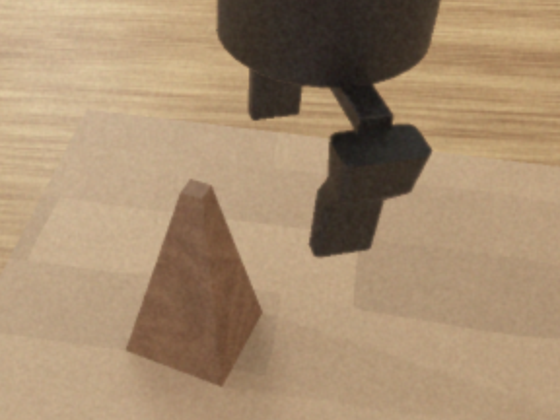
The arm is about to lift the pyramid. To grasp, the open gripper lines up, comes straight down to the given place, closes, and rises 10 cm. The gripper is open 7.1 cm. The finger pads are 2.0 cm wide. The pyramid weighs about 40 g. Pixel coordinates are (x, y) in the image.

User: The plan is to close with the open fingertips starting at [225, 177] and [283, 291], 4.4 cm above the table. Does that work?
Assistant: No
